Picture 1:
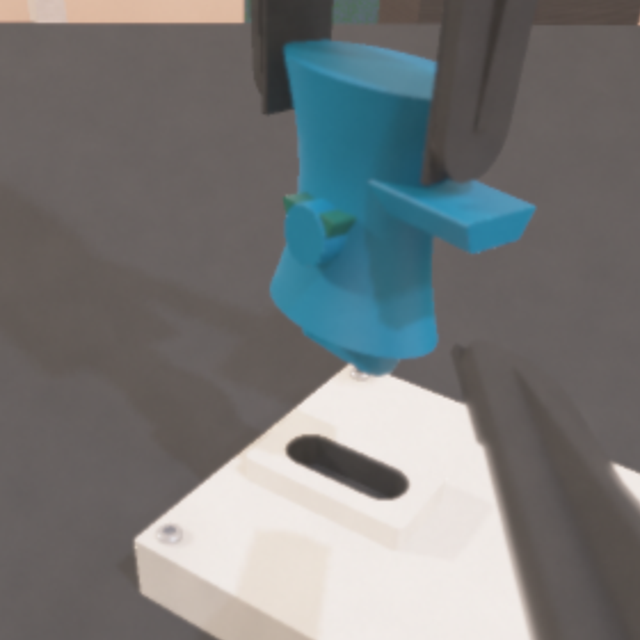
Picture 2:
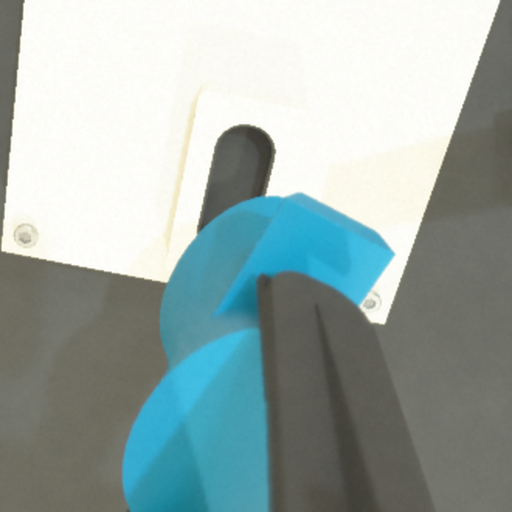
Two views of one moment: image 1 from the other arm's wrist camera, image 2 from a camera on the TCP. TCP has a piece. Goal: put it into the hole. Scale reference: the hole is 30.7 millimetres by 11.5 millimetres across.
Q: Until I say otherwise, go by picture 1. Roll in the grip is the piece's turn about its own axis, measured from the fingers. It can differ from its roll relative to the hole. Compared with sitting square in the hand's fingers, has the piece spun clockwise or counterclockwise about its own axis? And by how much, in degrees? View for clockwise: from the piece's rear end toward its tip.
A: clockwise, 1°

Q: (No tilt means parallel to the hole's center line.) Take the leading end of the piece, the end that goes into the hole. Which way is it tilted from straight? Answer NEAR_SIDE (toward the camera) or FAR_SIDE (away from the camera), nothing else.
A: NEAR_SIDE

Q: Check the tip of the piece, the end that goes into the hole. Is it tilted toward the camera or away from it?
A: Toward the camera

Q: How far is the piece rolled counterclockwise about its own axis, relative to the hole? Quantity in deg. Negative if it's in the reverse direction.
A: -16

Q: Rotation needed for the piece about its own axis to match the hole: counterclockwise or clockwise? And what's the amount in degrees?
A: counterclockwise, 16°

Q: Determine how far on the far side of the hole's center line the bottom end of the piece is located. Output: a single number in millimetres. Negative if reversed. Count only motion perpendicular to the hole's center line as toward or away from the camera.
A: -1.2

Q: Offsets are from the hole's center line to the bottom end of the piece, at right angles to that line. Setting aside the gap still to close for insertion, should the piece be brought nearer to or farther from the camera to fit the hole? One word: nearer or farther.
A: farther

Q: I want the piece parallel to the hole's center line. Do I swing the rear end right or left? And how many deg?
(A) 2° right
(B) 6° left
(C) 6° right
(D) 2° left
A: D
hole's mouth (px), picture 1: x=346, y=465
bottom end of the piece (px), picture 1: x=346, y=349
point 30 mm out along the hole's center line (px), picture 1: x=357, y=356
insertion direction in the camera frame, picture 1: [-0.06, 0.74, 0.66]
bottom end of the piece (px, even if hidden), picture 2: x=244, y=273
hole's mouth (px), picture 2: x=234, y=195
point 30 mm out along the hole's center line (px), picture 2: x=234, y=258
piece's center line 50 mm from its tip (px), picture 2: x=230, y=432
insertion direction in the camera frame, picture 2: [0.05, -0.52, 0.86]
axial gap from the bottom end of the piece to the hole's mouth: 32.0 mm
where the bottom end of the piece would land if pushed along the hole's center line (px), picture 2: x=243, y=204
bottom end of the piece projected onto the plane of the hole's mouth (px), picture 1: x=335, y=468
